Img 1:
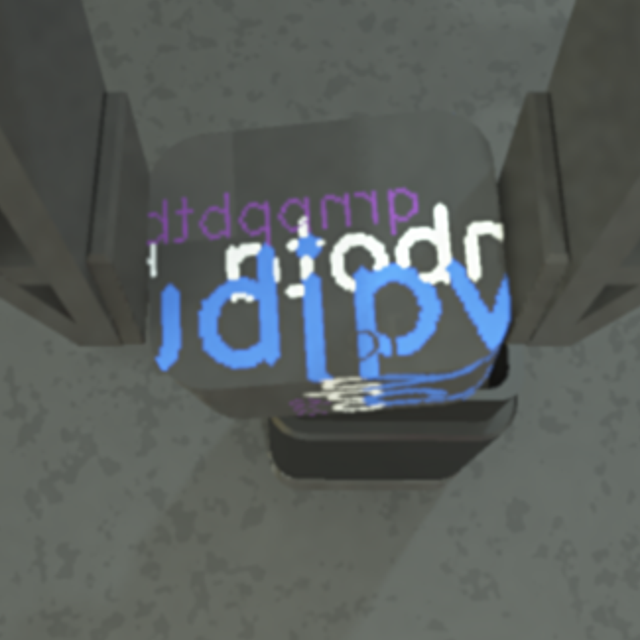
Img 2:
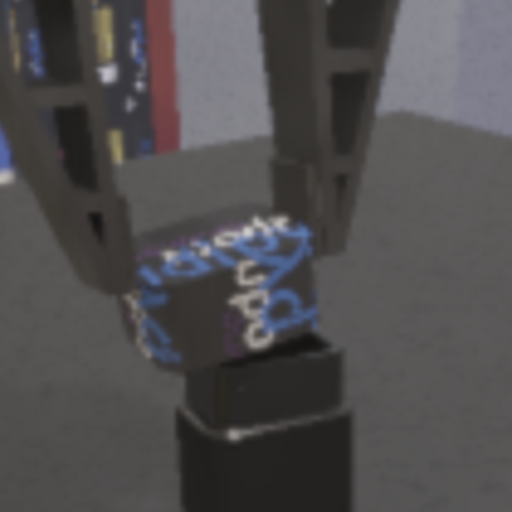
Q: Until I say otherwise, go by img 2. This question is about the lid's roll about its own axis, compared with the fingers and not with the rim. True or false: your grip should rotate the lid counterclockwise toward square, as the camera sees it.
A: False
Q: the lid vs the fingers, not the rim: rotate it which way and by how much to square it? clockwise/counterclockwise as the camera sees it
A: clockwise, 3°
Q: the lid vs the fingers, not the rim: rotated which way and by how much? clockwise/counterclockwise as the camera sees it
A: counterclockwise, 3°
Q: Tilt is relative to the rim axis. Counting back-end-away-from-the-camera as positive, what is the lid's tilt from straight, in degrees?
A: -6 degrees
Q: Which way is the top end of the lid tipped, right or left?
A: It's tipped left.
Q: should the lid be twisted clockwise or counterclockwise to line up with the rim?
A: clockwise
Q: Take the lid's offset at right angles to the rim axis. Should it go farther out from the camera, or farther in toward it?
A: Farther out from the camera, 3 mm.
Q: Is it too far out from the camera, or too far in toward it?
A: Too far in toward the camera, 3 mm.
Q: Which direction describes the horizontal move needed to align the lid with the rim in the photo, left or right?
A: Right
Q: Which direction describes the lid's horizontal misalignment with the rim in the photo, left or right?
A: Left
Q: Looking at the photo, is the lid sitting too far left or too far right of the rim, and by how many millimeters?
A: Too far left, 7 mm
